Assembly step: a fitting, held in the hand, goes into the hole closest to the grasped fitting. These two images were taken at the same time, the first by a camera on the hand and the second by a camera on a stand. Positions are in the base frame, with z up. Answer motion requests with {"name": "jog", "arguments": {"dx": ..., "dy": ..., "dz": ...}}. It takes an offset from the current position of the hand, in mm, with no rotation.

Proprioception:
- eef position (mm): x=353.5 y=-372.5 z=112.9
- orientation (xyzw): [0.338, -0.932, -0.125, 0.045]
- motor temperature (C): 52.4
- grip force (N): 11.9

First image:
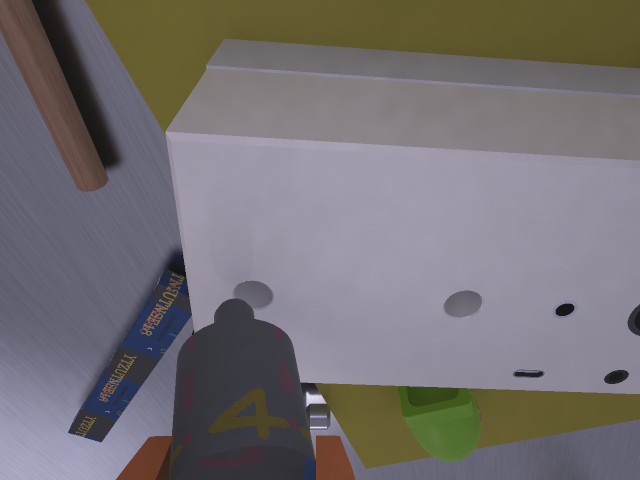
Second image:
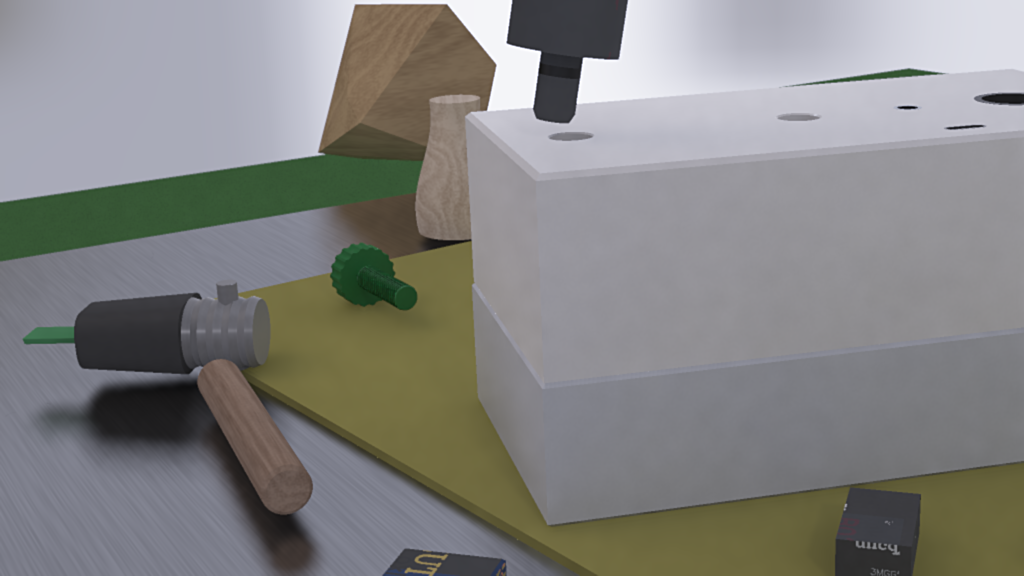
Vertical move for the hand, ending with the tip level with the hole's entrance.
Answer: {"name": "jog", "arguments": {"dx": 0.0, "dy": 0.0, "dz": -4.0}}
